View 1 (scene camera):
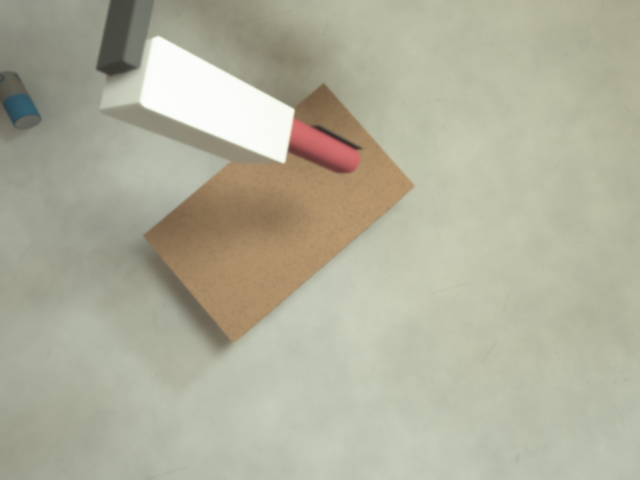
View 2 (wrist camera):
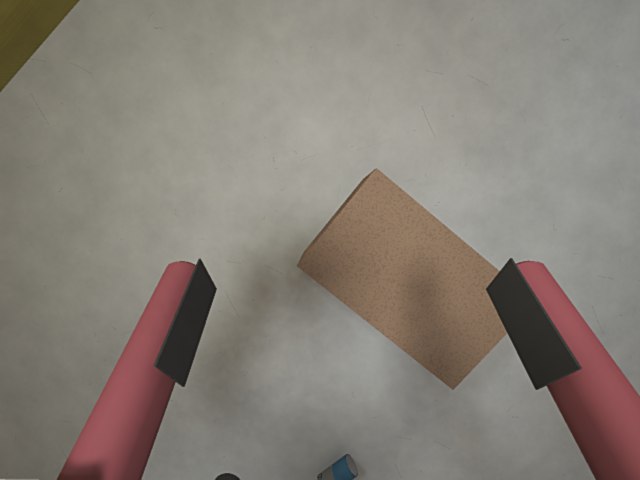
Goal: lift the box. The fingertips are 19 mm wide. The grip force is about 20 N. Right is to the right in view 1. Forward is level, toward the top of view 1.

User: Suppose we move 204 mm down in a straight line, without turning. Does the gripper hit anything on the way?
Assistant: Yes.
